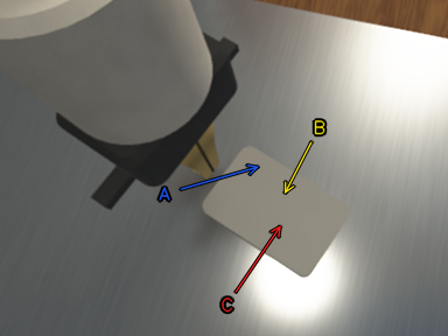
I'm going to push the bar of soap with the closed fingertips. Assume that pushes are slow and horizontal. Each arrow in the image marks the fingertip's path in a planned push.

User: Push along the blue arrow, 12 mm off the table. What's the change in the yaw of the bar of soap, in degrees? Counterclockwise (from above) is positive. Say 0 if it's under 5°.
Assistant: -20
